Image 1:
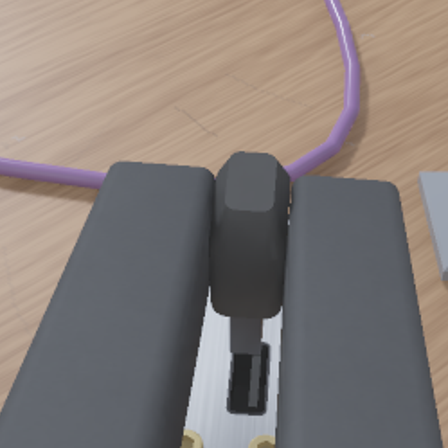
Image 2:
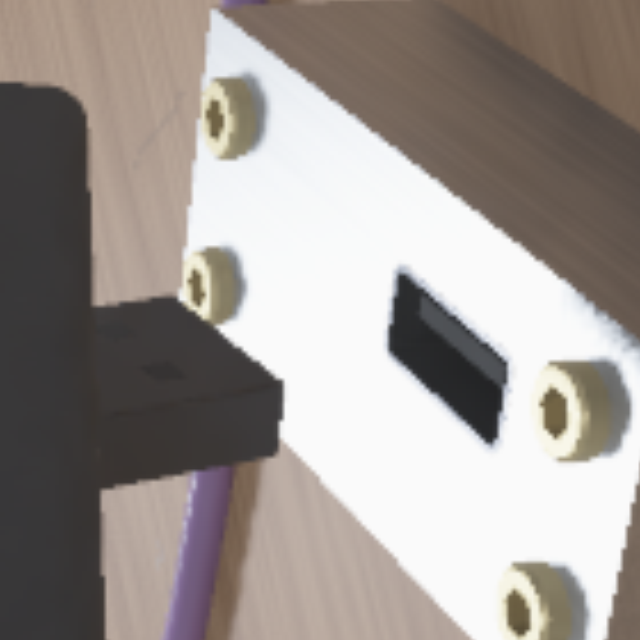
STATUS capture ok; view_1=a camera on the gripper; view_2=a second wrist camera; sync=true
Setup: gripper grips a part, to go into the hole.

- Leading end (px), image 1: (248, 318)
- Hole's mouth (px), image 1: (249, 377)
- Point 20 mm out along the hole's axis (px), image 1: (253, 296)
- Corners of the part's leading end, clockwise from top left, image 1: (236, 283), (266, 285), (260, 355), (229, 353)
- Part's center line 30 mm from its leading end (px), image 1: (251, 193)
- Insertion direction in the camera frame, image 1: [-0.05, 0.66, 0.75]
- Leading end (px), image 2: (226, 372)
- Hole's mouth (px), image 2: (446, 356)
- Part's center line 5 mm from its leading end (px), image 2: (146, 387)
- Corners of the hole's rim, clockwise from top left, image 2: (399, 266), (511, 362), (495, 451), (386, 350)
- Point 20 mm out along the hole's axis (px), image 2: (110, 391)
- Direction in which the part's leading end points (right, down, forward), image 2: [0.90, -0.17, 0.41]
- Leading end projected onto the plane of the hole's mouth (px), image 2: (428, 352)
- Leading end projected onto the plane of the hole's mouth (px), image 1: (246, 367)
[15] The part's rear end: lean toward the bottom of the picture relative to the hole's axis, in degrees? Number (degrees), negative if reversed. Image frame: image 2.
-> 4
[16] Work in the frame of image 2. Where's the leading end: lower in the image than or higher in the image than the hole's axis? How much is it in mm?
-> Higher, 0.3 mm
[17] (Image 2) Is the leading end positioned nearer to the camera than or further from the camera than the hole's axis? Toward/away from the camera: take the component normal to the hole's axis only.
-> Further
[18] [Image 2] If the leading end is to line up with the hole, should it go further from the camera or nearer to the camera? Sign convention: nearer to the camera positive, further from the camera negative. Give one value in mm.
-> 1.9
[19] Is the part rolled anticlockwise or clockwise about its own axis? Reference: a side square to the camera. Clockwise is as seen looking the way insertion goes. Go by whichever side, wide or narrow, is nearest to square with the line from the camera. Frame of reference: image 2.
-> Clockwise
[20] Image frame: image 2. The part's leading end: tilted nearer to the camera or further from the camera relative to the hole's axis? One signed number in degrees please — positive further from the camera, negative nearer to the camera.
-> 6
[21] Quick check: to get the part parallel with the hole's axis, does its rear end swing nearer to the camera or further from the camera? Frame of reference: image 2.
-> Further
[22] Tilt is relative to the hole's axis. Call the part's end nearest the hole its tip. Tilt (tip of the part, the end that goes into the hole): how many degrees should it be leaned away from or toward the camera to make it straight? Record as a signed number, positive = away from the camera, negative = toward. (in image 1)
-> -7°
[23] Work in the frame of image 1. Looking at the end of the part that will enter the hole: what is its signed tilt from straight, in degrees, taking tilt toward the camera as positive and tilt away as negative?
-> -7°
